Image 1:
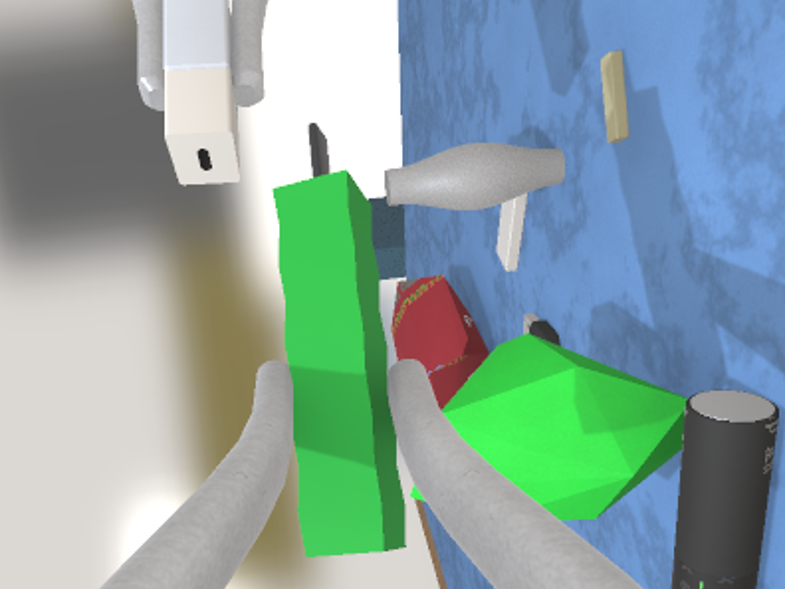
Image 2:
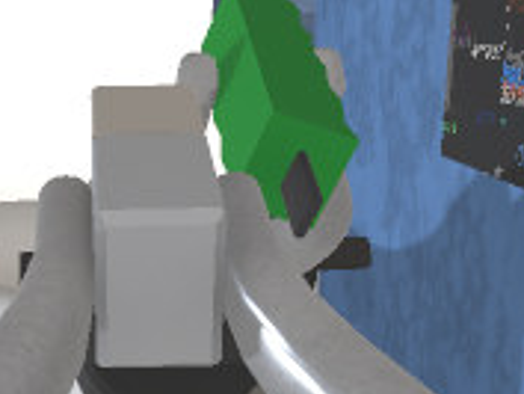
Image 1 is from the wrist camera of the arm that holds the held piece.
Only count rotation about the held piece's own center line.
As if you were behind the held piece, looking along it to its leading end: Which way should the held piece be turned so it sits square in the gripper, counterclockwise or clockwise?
Clockwise

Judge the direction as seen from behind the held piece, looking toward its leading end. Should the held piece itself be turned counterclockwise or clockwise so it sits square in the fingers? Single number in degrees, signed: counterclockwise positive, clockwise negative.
-21

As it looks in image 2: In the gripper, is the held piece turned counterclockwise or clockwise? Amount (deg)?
Clockwise, 21°
